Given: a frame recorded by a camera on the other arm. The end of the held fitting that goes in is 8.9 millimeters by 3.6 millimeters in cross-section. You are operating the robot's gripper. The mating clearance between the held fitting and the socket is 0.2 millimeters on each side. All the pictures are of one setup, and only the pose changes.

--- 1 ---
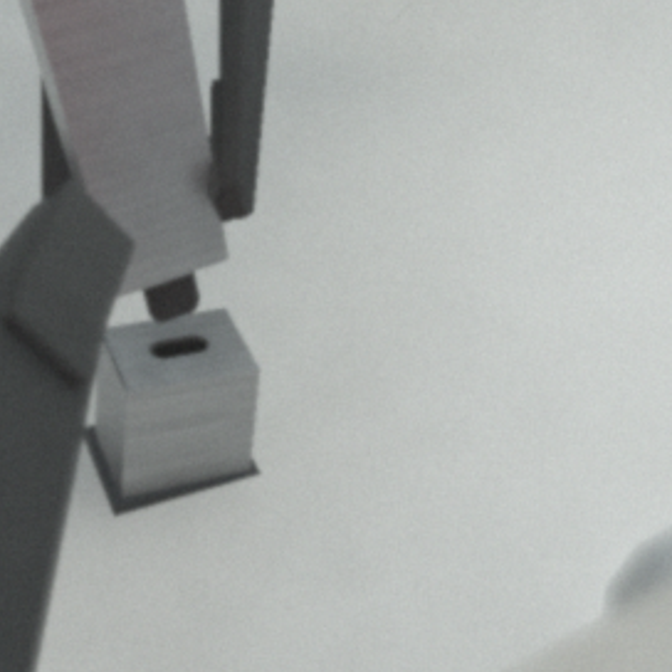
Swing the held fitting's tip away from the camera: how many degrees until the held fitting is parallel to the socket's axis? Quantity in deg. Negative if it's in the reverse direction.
7
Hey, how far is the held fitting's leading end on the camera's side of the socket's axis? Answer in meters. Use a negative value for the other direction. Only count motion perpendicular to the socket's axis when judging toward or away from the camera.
0.0043
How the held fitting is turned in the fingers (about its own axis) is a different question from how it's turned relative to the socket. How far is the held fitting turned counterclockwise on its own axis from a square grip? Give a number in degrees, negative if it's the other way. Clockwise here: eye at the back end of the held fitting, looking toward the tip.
28
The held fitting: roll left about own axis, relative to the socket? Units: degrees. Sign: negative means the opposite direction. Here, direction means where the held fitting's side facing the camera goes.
-1
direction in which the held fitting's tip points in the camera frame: [0.13, 0.90, 0.41]

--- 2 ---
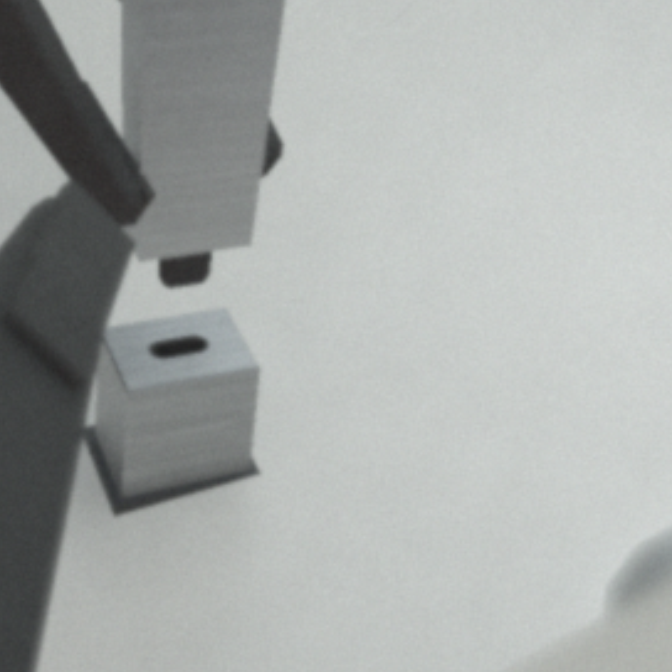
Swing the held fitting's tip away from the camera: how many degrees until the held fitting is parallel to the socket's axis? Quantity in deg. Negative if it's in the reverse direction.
0
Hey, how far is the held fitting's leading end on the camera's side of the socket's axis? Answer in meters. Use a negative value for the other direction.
0.0001
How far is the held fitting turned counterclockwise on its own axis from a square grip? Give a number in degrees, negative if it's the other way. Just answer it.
-20
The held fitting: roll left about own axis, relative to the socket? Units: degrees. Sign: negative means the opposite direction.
0
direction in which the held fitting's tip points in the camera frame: [-0.14, 0.87, 0.48]

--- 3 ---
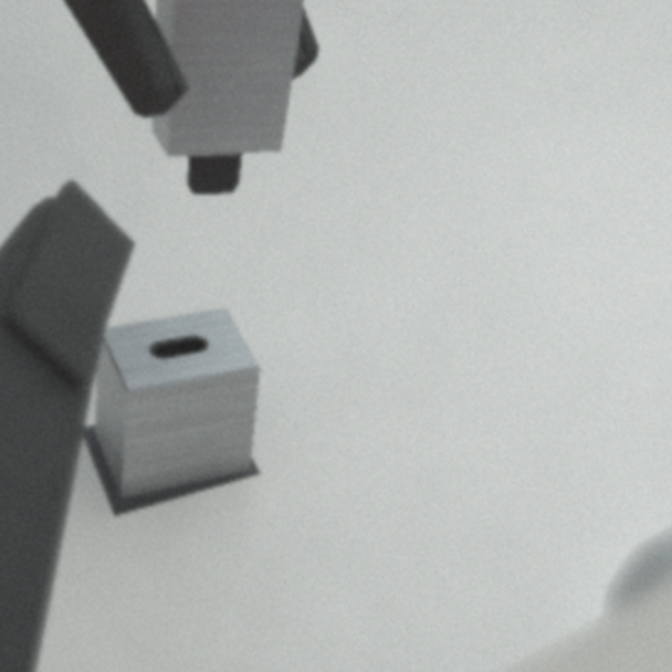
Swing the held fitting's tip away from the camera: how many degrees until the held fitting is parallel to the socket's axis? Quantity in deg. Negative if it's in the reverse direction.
6
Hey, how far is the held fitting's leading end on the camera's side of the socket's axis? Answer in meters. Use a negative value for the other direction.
-0.0035
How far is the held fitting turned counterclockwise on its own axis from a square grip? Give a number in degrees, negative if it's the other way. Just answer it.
-21
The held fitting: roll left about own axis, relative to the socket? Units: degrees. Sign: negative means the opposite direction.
2
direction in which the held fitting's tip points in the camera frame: [-0.14, 0.91, 0.38]

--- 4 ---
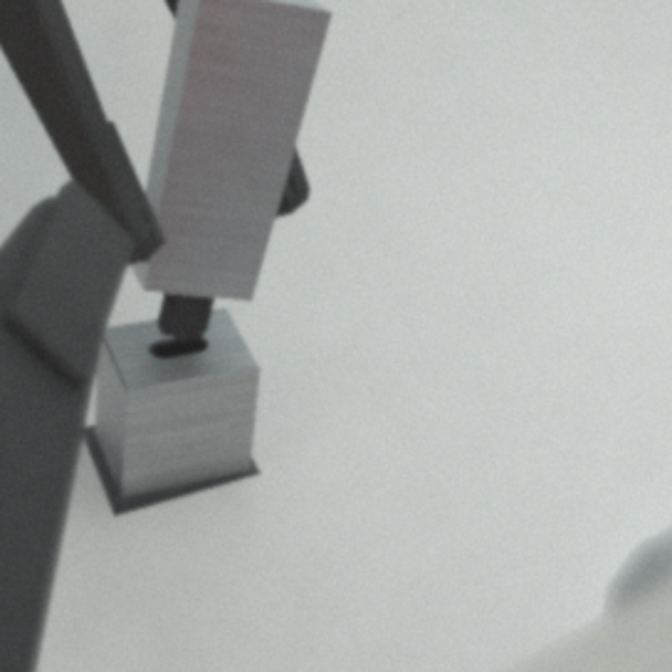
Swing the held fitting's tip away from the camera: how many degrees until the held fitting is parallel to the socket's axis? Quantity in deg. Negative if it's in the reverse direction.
17
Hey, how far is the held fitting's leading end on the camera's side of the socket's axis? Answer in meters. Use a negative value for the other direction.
-0.0001
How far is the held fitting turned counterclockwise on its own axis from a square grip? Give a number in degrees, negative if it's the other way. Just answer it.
-18
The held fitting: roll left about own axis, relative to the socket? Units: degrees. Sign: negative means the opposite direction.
6
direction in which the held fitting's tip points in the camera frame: [-0.24, 0.95, 0.19]
